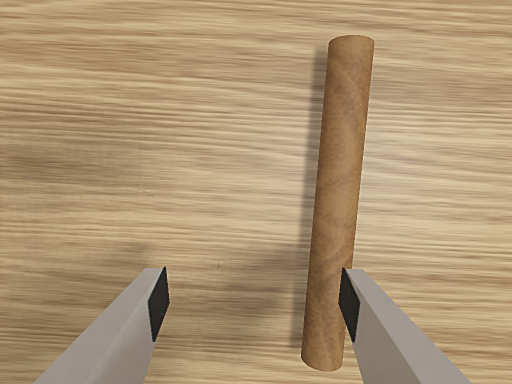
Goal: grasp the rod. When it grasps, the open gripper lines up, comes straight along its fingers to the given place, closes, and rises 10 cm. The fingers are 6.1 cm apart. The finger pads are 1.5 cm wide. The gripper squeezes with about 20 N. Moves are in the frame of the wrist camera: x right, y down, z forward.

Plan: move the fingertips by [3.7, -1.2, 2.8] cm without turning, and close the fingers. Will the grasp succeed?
Yes.

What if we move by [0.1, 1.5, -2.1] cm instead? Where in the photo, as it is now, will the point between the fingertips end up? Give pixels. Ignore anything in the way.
[257, 358]

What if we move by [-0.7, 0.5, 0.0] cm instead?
[233, 298]

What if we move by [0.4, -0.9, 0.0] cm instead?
[266, 258]

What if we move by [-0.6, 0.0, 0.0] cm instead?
[235, 285]

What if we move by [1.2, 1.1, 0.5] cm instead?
[287, 310]

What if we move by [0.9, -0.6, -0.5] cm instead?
[279, 271]

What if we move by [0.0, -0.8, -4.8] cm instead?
[252, 314]
